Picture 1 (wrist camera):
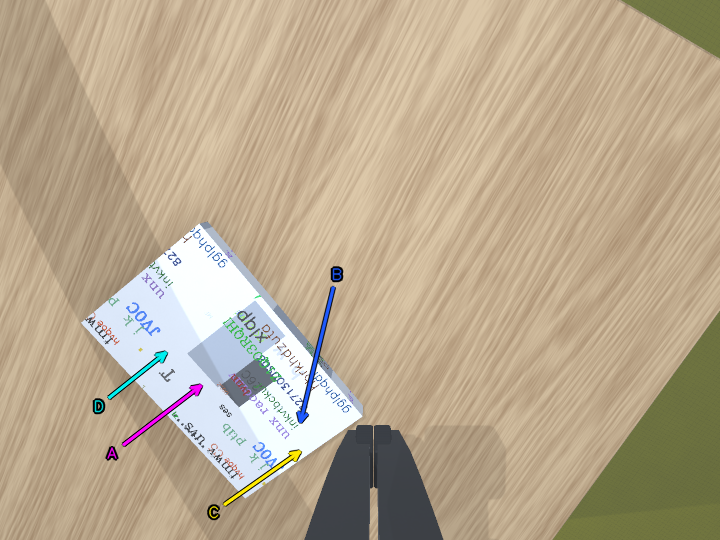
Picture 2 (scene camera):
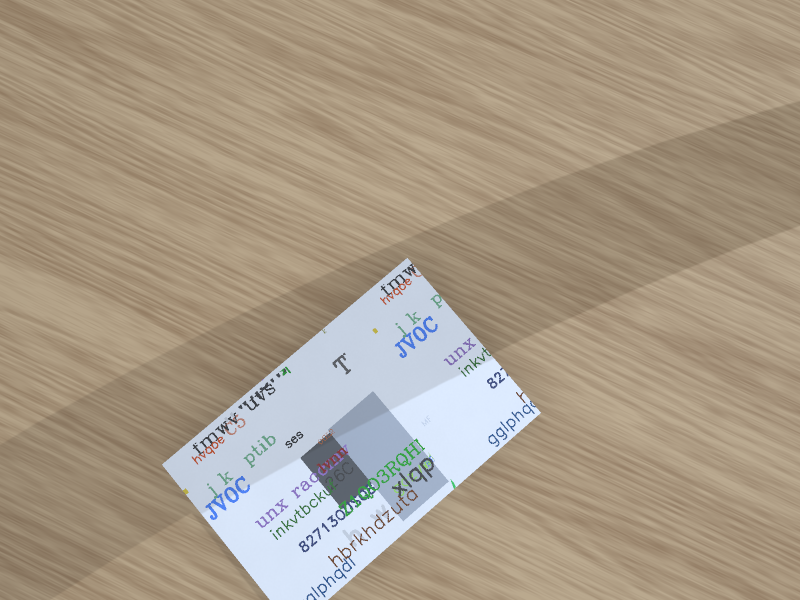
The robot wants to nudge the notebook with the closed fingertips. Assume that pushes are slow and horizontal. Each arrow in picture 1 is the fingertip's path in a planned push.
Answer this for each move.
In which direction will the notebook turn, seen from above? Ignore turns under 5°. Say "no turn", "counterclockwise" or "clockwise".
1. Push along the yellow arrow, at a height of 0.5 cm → counterclockwise
